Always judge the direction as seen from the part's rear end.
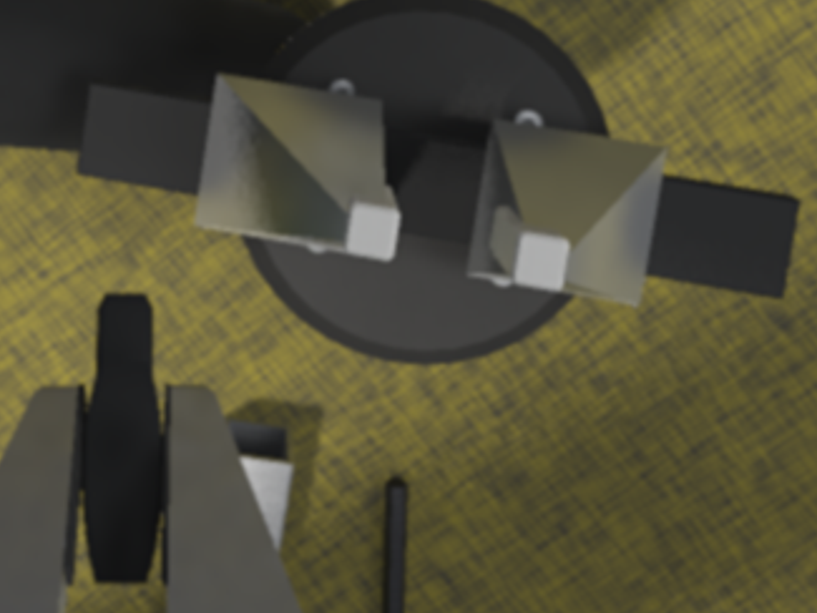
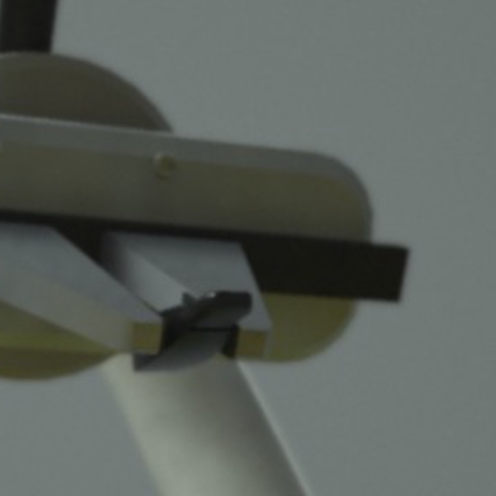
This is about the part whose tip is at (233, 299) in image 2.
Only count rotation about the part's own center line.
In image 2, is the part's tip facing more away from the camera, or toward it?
Toward
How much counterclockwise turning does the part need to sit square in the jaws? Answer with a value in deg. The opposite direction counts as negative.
4
